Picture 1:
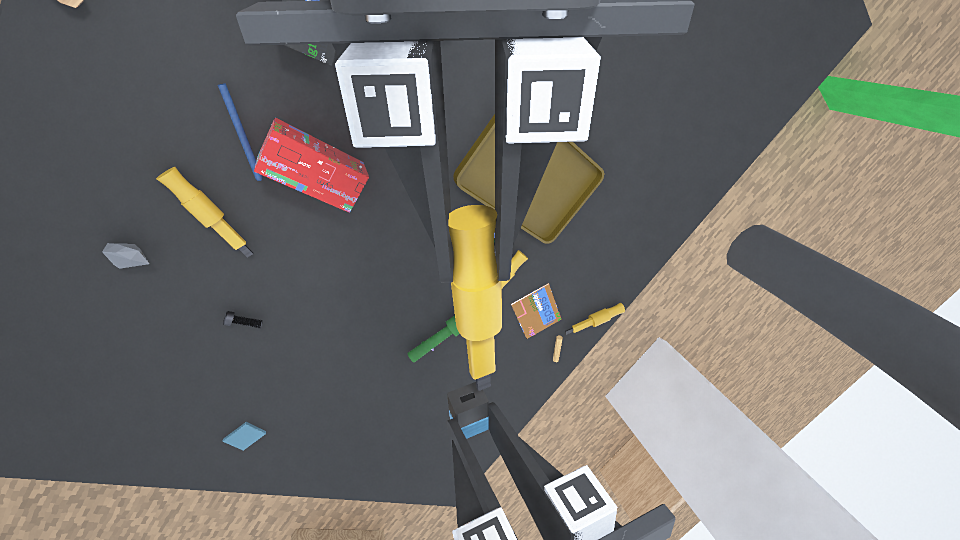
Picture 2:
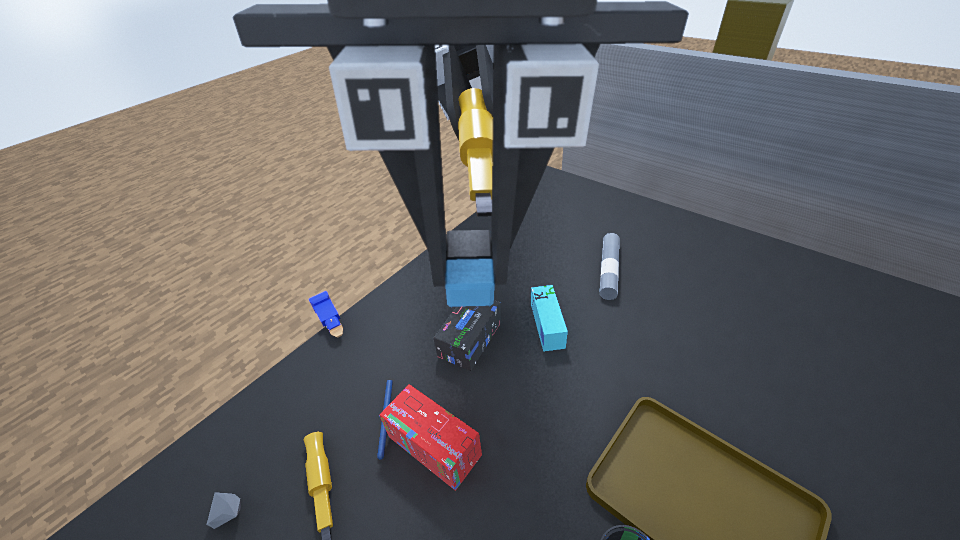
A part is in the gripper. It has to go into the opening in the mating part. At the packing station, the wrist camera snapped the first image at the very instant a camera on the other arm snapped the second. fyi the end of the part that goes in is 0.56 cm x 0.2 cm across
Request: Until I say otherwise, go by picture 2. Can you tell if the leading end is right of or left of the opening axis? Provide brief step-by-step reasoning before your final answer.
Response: Leading end at (484, 214), opening at (469, 241)
Gap along the axis ≈ 9.5 mm
Pushed straight in, it lands at (485, 233)
Its miss has a component of 17.2 px right
Scale that way ≈ 2.92 px/mm
Offset = 17.2 / 2.92 = 5.9 mm
=> Right

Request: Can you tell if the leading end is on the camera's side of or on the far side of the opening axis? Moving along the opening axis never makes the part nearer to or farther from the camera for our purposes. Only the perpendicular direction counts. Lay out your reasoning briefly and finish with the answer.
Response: Picture 2: leading end at (484, 214), opening at (469, 241)
Picture 1: leading end at (483, 386), opening at (467, 397)
Let g be the gap along the axis, d the offset away from picture 2's camera, and s the offset to the right in picture 2
s ≈ 5.9 mm
In picture 2 it looks 9.6 mm out along the axis: 0.72 g - 0.69 d + 0.02 s = 9.6
In picture 1 it looks 3.6 mm out along the axis: 0.54 g + 0.8 d + 0.26 s = 3.6
Solving: g = 9.5 mm, d = -3.8 mm
=> Camera's side

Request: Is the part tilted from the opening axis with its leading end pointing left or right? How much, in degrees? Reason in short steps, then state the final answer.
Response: Leading end at (484, 214)
50 mm back along its center line: (477, 137)
If it were straight, that would be at (480, 134)
The difference has a component of 2.7 px left
At about 2.33 px/mm, that's 2.7 / 2.33 = 1.2 mm
Its back end leans asin(1.2 / 50) = 1° that way, so its leading end points right
=> Right, 1°

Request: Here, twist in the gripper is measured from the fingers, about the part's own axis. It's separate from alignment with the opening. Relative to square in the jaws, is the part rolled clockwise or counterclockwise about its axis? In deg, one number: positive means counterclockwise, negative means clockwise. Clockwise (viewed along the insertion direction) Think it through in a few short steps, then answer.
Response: Across its leading end, its midline runs from (476, 214) to (492, 214)
Square in the fingers, that would run from (477, 216) to (492, 211)
So it's rolled about 22° counterclockwise
=> 22

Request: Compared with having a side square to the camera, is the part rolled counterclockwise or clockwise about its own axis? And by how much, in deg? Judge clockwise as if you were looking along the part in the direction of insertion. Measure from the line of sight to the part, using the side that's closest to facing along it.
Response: Counterclockwise, 5°

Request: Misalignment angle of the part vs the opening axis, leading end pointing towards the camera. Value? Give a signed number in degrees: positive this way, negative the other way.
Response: 1
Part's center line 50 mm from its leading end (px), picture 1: (477, 298)
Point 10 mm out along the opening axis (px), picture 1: (466, 383)
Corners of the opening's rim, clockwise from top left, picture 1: (459, 397), (473, 392), (475, 397), (461, 402)
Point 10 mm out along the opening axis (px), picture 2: (468, 221)
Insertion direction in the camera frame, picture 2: [0.03, 0.77, -0.64]
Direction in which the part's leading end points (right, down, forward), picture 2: [0.06, 0.75, -0.66]
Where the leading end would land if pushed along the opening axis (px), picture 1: (483, 399)
